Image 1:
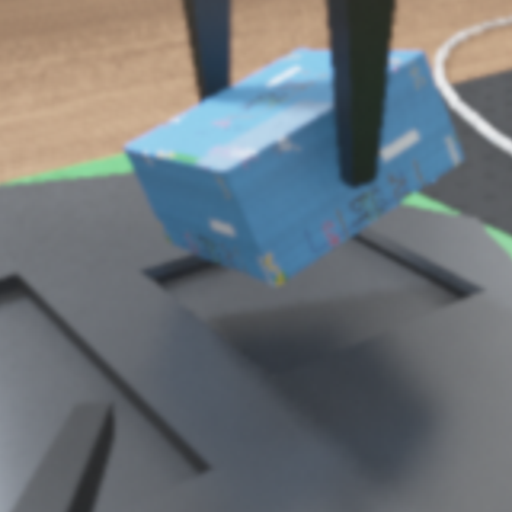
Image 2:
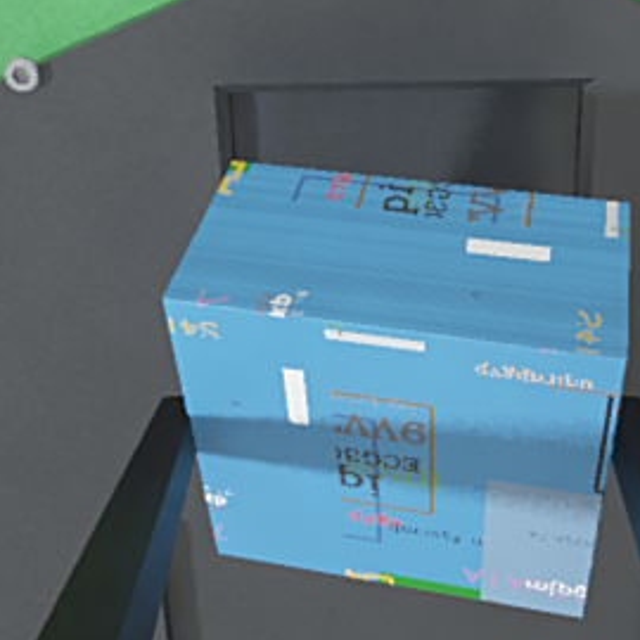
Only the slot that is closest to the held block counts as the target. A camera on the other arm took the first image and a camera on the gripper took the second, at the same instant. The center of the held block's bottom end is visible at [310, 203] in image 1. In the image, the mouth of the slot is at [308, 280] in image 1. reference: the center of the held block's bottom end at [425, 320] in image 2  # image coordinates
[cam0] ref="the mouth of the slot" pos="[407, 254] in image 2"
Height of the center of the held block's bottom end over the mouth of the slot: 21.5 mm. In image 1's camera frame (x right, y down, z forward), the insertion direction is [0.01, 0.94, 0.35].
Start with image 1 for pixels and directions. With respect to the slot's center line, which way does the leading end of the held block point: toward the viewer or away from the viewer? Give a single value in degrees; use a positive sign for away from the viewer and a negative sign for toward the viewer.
-1

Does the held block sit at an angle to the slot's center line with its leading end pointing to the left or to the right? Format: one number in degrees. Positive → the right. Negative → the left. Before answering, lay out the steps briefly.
Leading end at [310, 203]
20 mm back along its center line: [278, 129]
If it were straight, that would be at [308, 124]
The difference has a component of 29.6 px to the left
At about 4.31 px/mm, that's 29.6 / 4.31 = 6.9 mm
Its tail end leans asin(6.9 / 20) = 20° that way, so its leading end points to the right
=> 20

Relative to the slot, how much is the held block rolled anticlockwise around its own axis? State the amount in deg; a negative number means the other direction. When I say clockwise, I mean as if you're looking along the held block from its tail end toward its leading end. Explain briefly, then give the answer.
Across its leading end, its midline runs from [217, 263] to [394, 149]
Matched to the slot, that would run from [218, 263] to [392, 149]
So it's rolled about 1° clockwise
=> -1

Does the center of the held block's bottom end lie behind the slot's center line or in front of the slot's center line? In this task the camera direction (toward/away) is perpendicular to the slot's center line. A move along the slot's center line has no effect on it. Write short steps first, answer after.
Image 1: leading end at [310, 203], slot at [308, 280]
Image 2: leading end at [425, 320], slot at [407, 254]
Let g be the gap along the axis, d the offset away from image 1's camera, and s the offset to the right in image 1
s ≈ 0.9 mm
In image 1 it looks 18.1 mm out along the axis: 0.89 g + 0.46 d = 18.1
In image 2 it looks 2.1 mm across the axis (right is positive): -0.8 d + 0.6 s = 2.1
Solving: g = 21.3 mm, d = -2.0 mm
=> in front

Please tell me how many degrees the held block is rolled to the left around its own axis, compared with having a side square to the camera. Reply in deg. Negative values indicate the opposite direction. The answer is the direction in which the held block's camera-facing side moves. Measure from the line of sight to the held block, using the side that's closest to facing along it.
-25
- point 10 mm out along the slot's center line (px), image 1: [307, 243]
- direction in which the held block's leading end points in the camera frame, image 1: [0.36, 0.88, 0.32]
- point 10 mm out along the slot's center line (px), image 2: [408, 282]
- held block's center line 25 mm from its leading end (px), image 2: [393, 457]
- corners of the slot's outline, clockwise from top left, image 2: [226, 96], [585, 90], [568, 394], [249, 399]
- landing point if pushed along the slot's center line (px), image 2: [419, 255]
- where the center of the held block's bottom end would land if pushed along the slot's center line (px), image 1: [312, 283]
